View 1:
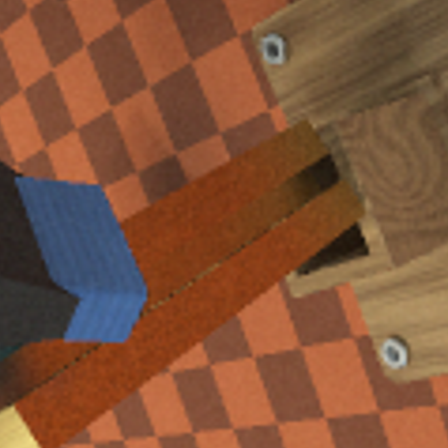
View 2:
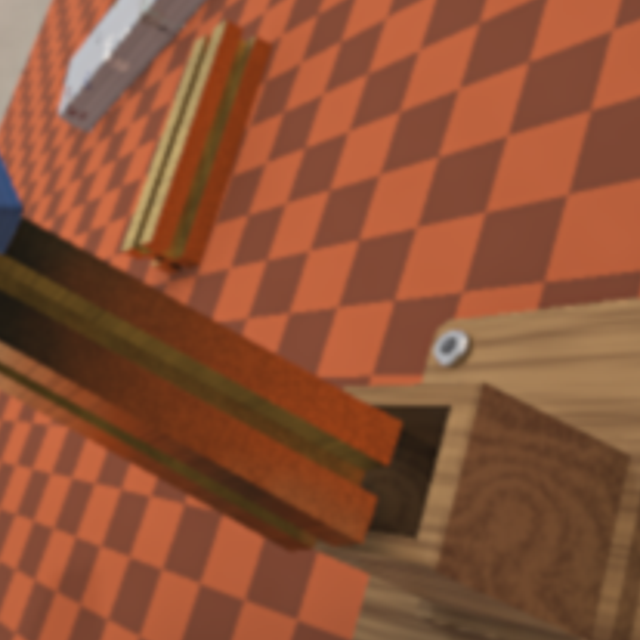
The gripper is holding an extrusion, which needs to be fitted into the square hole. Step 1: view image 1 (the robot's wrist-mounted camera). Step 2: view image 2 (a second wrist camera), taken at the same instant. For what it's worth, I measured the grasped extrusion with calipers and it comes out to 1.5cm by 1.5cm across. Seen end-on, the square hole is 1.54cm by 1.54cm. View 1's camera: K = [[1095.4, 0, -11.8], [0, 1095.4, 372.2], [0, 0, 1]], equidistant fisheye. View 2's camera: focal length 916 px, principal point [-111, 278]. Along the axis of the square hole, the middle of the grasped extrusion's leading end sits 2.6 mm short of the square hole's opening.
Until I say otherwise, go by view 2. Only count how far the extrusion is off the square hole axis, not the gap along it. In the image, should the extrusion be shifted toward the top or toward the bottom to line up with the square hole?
Toward the top
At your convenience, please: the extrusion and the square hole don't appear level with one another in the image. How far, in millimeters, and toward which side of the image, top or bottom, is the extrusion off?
Toward the bottom, 4.3 mm
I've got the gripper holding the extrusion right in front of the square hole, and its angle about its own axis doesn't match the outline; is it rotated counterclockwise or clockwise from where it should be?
It's rotated 7° counterclockwise from where it should be.
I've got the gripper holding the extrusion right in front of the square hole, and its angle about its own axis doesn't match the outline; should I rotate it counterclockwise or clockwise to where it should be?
Rotate it 7° clockwise.
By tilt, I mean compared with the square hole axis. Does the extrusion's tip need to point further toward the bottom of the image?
No
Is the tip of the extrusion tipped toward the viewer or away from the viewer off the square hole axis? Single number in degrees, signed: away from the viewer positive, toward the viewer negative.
-13
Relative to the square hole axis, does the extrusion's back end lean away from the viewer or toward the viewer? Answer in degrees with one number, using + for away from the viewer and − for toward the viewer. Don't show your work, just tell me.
13
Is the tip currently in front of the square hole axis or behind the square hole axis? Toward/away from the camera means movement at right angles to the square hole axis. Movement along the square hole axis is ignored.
Behind
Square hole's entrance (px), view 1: [312, 214]
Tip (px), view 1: [298, 189]
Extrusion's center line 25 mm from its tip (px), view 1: [201, 253]
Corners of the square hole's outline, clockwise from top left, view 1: [257, 178], [328, 147], [370, 254], [297, 277]
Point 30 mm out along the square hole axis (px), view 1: [153, 280]
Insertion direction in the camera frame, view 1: [0.82, -0.35, 0.44]
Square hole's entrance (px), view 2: [381, 467]
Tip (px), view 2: [343, 489]
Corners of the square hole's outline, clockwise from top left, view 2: [351, 405], [452, 405], [416, 539], [318, 522]
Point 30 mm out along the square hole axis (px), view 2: [162, 363]
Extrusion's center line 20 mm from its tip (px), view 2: [190, 405]
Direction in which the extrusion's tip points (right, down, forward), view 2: [0.87, 0.48, -0.07]
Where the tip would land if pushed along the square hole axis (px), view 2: [361, 498]
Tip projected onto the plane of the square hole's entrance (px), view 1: [310, 184]
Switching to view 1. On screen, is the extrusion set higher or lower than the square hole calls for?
higher
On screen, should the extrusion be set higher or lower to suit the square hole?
lower
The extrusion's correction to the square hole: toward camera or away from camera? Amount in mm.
Away from camera, 1.8 mm.
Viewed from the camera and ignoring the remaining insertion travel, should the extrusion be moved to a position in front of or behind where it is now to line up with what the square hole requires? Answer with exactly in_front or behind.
behind
